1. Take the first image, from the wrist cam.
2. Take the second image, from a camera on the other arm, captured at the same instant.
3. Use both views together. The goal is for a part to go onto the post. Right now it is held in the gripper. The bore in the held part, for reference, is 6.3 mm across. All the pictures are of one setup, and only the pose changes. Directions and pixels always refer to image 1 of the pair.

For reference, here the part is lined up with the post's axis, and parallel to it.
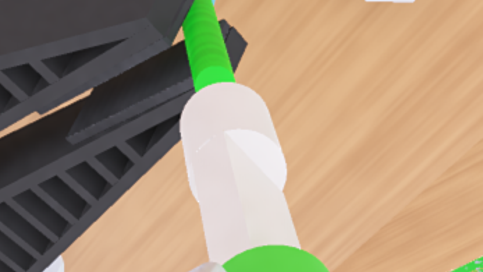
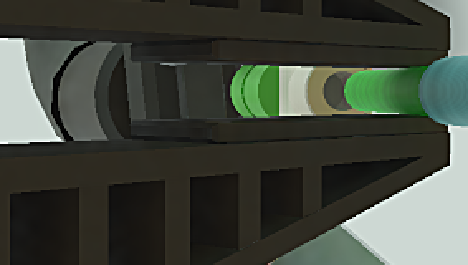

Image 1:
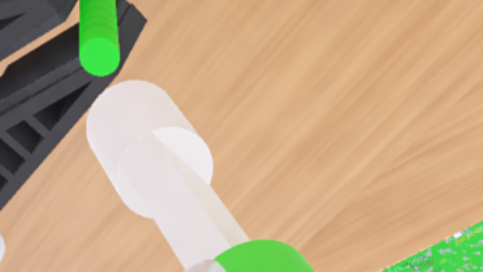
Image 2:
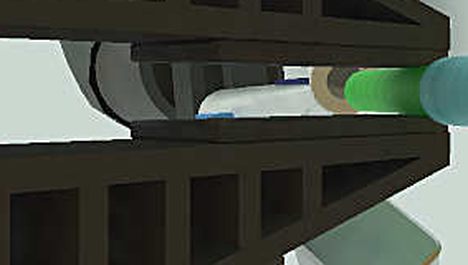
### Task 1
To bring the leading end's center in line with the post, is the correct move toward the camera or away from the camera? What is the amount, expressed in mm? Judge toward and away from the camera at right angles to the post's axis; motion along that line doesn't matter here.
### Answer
Away, 1.1 mm

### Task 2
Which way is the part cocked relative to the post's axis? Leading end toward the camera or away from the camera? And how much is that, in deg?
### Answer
Toward, 1°
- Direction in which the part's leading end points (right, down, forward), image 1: [-0.41, -0.59, 0.70]

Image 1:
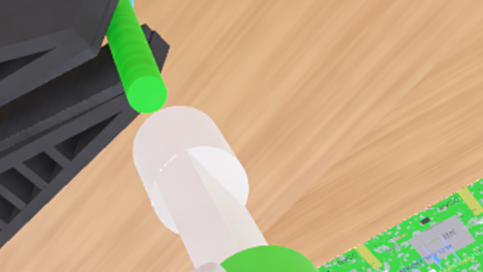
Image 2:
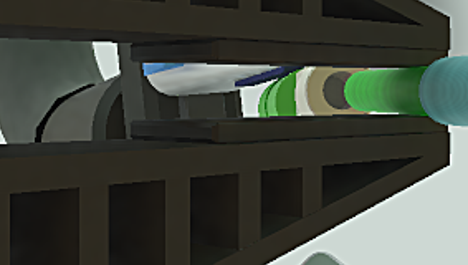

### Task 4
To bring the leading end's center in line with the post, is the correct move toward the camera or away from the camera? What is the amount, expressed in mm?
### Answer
Away, 0.4 mm

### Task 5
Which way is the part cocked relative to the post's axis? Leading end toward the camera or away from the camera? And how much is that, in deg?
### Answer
Away, 5°
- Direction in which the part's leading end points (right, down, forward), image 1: [-0.30, -0.55, 0.78]

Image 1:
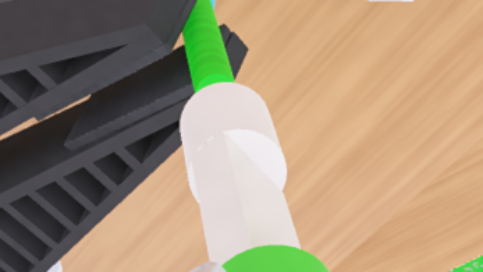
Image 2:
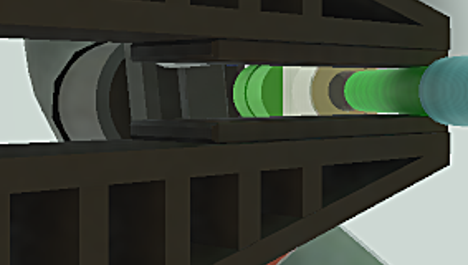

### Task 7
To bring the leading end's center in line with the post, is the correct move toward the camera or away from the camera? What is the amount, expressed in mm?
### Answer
0.0 mm

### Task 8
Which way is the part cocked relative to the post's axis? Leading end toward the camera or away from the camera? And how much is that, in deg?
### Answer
0°
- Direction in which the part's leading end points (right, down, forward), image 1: [-0.17, -0.62, 0.77]

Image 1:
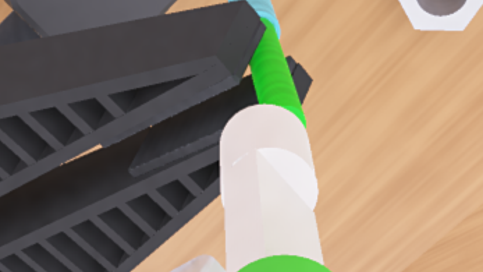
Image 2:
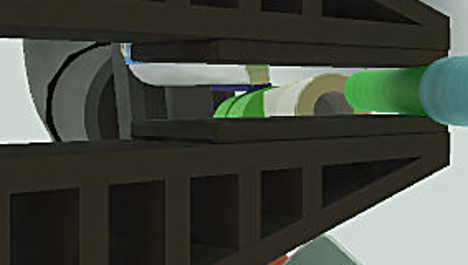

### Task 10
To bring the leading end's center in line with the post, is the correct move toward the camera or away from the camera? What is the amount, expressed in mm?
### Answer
Away, 1.8 mm

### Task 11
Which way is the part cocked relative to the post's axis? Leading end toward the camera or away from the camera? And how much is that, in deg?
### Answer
Away, 3°
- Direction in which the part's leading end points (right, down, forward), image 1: [-0.08, -0.59, 0.80]
